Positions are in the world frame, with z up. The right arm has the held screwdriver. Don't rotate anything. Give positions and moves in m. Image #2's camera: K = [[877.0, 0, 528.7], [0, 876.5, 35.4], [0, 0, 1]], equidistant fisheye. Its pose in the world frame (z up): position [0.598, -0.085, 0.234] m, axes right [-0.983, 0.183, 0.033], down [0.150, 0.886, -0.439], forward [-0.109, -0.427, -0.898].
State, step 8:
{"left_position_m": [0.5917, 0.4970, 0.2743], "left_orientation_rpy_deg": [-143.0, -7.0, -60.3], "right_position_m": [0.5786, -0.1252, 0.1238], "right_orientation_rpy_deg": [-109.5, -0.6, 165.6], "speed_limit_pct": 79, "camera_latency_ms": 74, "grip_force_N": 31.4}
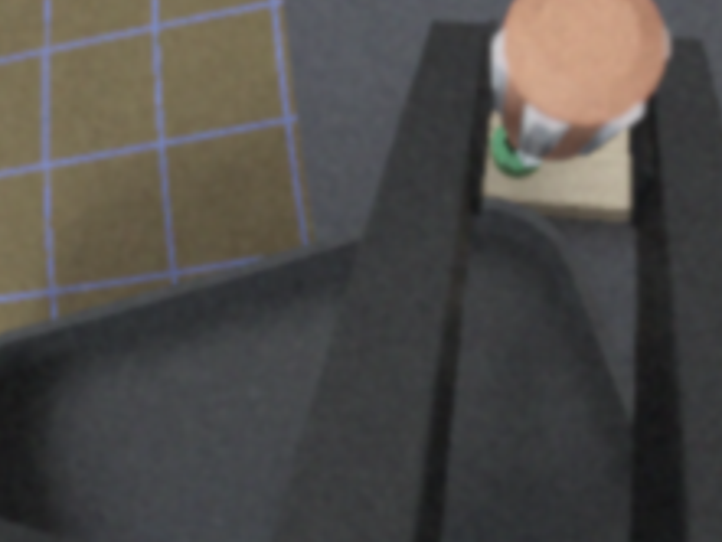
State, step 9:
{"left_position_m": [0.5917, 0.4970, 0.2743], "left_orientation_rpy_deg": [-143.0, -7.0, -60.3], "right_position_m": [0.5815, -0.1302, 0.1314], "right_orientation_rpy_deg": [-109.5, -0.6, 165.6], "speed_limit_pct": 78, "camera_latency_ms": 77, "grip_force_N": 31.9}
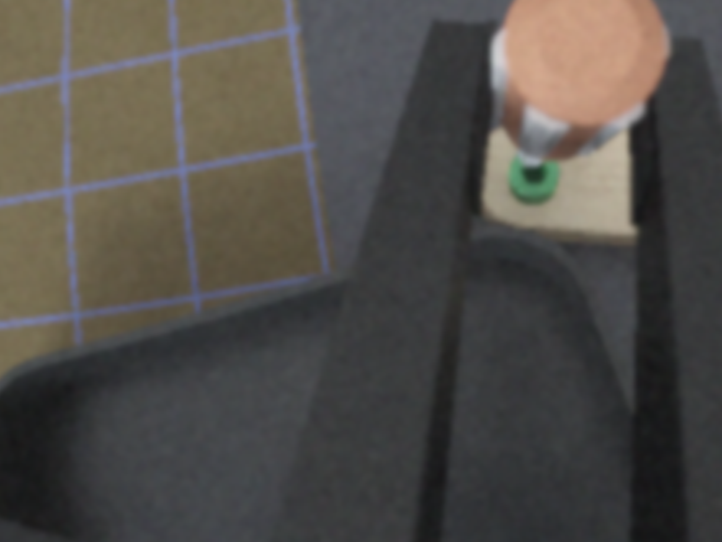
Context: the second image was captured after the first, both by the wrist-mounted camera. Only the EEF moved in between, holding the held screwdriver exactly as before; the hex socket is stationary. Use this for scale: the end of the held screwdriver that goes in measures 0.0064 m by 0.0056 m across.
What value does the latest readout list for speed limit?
78%

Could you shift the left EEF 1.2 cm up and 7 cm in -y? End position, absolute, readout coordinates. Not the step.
[0.5917, 0.4270, 0.2863]

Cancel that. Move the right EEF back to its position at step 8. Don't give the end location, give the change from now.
[-0.0029, 0.0050, -0.0076]
